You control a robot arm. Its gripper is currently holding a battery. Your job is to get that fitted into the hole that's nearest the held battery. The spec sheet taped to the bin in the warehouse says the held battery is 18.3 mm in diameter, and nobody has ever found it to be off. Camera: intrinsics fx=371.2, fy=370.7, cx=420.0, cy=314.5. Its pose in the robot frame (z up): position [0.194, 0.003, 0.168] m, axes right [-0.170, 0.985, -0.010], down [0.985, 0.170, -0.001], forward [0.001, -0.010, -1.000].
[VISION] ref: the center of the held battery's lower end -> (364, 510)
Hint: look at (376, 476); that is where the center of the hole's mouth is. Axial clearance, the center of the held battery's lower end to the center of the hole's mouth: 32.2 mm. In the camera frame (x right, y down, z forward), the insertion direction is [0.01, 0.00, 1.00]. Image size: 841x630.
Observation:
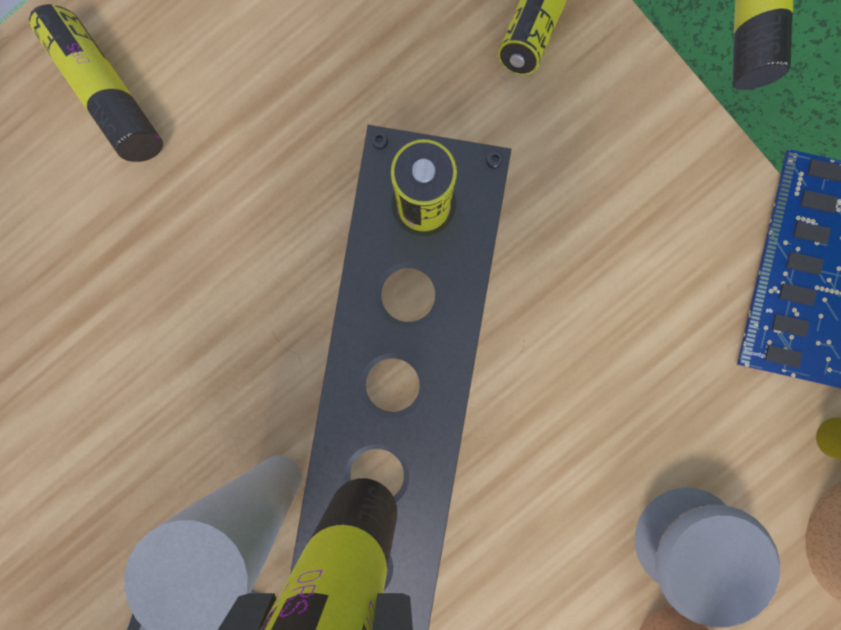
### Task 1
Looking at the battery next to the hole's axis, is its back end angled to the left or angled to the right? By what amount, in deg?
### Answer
left, 2°

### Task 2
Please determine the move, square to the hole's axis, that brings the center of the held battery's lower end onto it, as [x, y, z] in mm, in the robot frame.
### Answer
[4.8, 0.1, 0.0]

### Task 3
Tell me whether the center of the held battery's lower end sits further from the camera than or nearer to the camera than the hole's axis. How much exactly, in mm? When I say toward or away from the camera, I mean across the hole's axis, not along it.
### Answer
nearer, 4.8 mm

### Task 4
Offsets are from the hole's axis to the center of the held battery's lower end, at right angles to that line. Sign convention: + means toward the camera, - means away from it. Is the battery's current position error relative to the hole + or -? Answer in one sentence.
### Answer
The error is +.

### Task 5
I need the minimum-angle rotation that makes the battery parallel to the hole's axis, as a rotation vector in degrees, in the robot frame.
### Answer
[-2, -1, 0]

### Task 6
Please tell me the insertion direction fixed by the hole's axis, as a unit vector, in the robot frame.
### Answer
[0.00, 0.00, -1.00]

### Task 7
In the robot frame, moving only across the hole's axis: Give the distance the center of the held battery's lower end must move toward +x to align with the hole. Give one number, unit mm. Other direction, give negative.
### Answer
4.8

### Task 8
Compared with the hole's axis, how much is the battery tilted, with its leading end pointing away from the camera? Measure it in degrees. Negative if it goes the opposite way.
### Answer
-1

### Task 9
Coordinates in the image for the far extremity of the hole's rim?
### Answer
(368, 502)

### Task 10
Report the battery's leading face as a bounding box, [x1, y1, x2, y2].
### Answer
[330, 477, 397, 544]

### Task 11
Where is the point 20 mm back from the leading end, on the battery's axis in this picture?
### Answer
(345, 561)

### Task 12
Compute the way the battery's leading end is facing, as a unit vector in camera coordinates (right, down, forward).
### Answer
[0.04, -0.02, 1.00]

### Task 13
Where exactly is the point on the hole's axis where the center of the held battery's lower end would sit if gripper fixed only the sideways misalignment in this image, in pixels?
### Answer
(361, 528)

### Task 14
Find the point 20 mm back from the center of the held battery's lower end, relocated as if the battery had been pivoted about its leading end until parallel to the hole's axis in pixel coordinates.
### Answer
(349, 559)

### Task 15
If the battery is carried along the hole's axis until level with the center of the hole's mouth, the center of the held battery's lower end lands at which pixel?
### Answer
(378, 463)
